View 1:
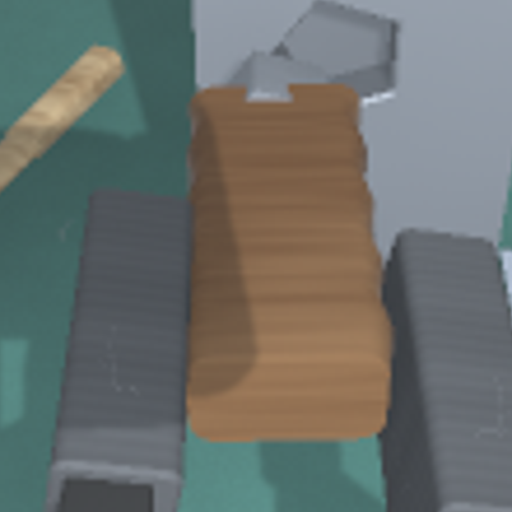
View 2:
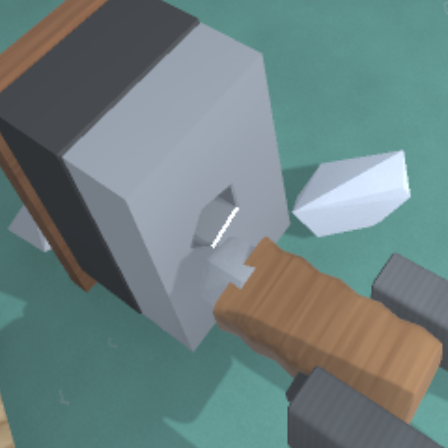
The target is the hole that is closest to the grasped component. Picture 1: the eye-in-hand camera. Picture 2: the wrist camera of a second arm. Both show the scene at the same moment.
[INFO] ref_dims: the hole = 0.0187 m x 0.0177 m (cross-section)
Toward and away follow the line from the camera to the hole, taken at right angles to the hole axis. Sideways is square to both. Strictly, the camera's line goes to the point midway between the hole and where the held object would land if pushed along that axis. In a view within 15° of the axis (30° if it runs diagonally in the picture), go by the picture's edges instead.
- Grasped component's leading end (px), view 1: (273, 94)
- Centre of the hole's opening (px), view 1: (338, 59)
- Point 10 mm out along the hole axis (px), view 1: (341, 101)
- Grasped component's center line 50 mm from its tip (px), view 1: (285, 358)
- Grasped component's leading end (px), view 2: (217, 265)
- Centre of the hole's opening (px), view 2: (215, 219)
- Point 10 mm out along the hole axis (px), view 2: (245, 239)
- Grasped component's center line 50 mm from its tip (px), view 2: (396, 377)
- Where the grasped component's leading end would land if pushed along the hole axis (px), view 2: (192, 248)
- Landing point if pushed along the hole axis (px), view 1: (273, 60)

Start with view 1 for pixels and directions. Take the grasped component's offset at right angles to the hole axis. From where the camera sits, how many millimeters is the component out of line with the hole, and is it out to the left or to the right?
9 mm, to the left

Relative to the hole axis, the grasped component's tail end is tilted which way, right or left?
Right

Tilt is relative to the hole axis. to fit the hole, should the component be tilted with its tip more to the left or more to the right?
right

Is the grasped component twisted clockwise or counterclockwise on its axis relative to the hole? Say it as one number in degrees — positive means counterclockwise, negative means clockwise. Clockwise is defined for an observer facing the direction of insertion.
0.7

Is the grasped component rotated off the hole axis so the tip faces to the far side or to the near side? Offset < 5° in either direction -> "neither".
neither

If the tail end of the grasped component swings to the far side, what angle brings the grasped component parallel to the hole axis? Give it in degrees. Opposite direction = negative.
1.5
